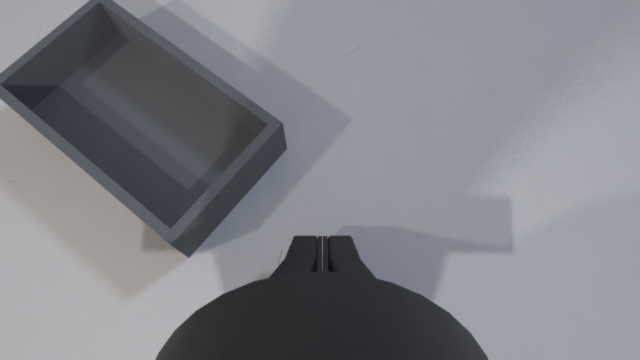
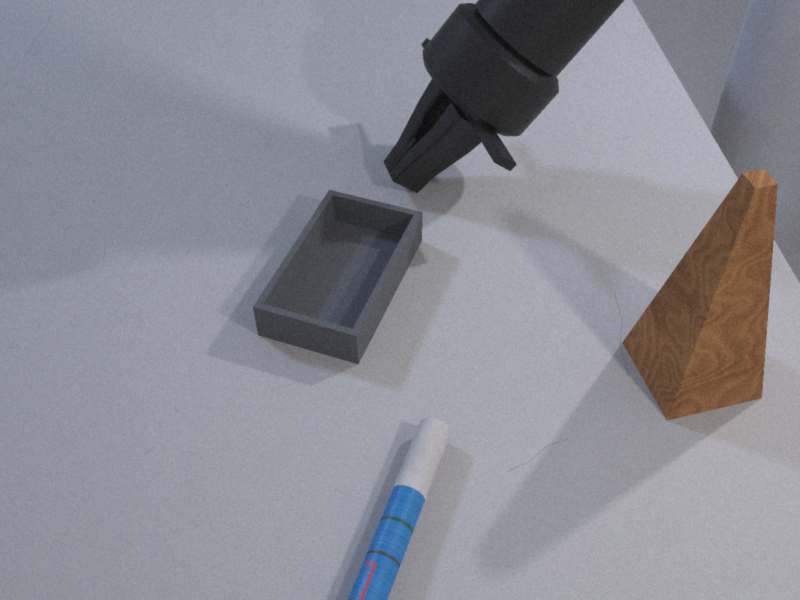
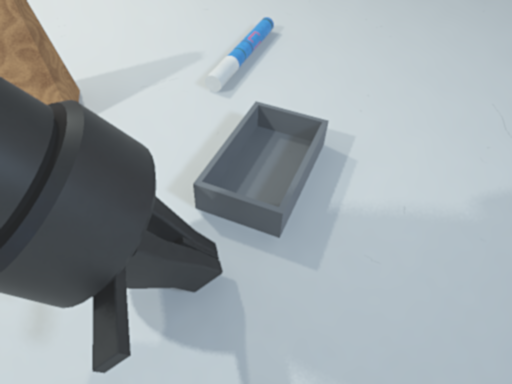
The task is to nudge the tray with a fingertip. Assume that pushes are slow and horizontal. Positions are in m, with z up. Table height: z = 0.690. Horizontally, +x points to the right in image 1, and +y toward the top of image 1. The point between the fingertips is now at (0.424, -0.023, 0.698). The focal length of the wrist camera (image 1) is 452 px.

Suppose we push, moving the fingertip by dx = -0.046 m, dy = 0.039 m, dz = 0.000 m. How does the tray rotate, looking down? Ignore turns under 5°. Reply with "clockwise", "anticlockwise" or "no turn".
no turn
